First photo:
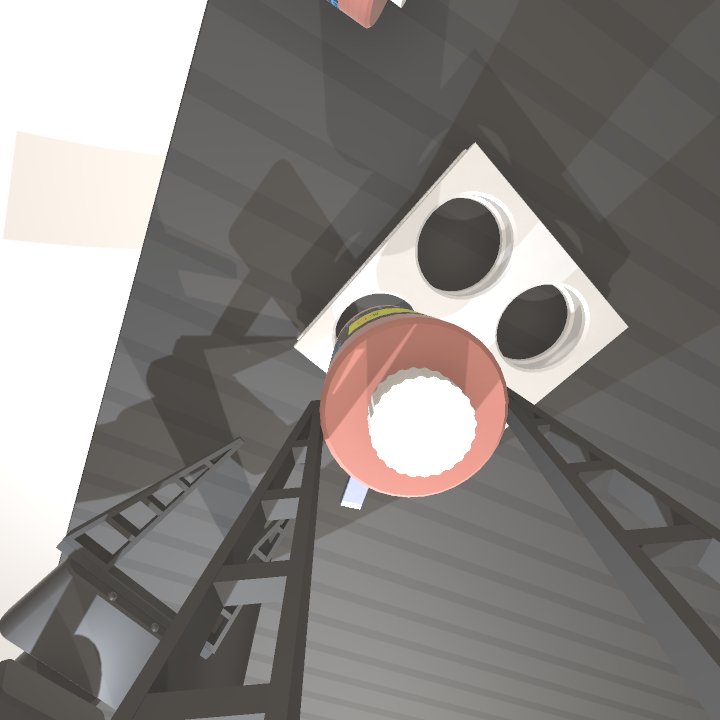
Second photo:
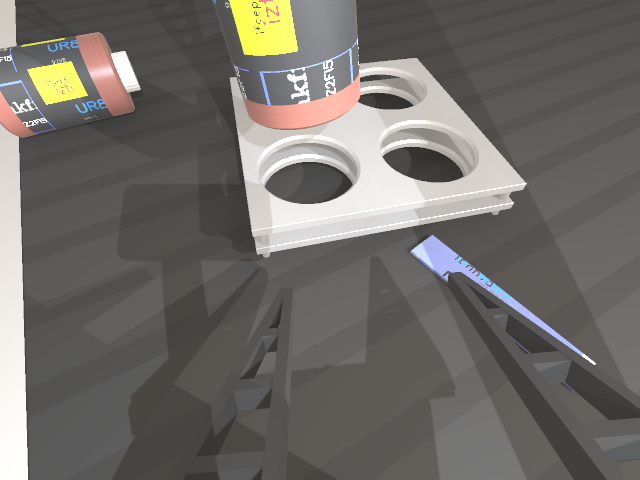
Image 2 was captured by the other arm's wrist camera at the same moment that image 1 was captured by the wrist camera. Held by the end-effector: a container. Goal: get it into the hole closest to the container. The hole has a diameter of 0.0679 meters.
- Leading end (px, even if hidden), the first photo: (385, 357)
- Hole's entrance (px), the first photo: (379, 338)
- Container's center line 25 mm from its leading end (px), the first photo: (390, 366)
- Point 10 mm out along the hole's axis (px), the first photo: (380, 342)
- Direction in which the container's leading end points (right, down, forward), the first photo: [-0.02, -0.18, 0.98]
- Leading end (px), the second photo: (303, 102)
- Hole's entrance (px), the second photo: (308, 166)
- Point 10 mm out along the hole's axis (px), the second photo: (307, 154)
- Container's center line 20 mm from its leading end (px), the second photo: (297, 65)
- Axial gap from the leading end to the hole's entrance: 46.5 mm
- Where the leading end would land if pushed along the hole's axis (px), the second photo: (305, 165)
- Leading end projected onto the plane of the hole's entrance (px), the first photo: (379, 335)

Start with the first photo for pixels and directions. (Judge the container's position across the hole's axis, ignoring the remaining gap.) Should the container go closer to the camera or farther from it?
Farther

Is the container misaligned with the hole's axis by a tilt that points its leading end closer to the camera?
No

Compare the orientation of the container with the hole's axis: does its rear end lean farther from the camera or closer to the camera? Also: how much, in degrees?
9° closer

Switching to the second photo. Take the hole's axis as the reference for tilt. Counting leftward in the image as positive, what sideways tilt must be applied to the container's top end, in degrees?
-8°

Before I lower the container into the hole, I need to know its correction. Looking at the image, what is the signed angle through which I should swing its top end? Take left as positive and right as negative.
-8°
